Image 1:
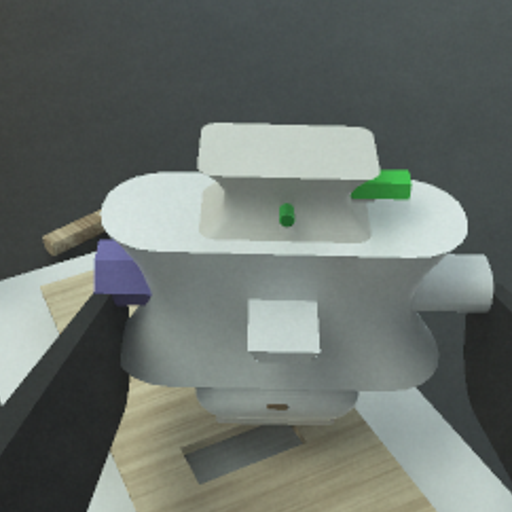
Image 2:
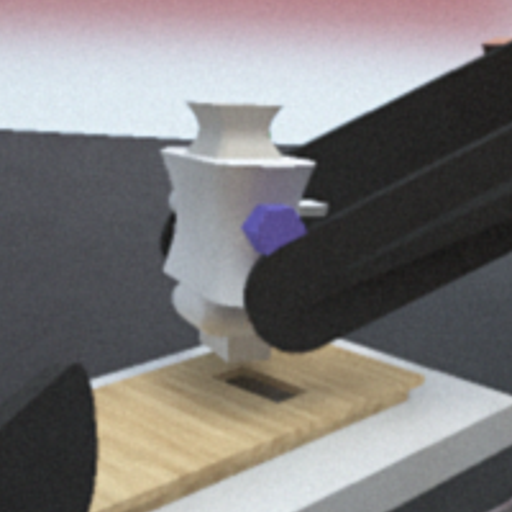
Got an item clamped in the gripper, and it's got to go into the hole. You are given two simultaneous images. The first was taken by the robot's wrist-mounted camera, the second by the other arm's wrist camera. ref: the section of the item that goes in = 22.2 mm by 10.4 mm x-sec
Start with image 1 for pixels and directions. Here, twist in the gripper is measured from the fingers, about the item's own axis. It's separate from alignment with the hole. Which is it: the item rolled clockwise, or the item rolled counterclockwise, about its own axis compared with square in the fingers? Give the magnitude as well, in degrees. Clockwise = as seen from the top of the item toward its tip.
0°
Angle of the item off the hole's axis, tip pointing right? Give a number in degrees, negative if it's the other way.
-6
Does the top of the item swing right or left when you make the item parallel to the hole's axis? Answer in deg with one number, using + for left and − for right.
6
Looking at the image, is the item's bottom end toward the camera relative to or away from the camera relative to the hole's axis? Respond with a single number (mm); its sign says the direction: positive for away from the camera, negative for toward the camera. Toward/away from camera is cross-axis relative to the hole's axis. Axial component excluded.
3.3
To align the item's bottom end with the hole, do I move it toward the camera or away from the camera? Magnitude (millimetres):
toward, 3.3 mm
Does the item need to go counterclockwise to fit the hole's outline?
Yes
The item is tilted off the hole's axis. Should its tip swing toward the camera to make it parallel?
yes
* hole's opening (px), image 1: [243, 445]
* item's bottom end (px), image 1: [274, 405]
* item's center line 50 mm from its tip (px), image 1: [286, 181]
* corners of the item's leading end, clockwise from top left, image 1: [220, 386], [327, 388], [330, 425], [218, 423]
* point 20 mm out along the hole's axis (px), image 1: [232, 368]
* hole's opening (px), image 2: [259, 383]
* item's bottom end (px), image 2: [234, 350]
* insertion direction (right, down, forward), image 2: [-0.04, 0.92, 0.40]
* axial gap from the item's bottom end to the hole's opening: 6.4 mm
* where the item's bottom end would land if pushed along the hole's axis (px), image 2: [234, 376]
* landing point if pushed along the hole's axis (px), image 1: [276, 428]
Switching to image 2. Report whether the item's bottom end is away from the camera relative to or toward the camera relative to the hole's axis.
away
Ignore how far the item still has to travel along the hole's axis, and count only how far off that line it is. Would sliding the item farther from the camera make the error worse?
Yes
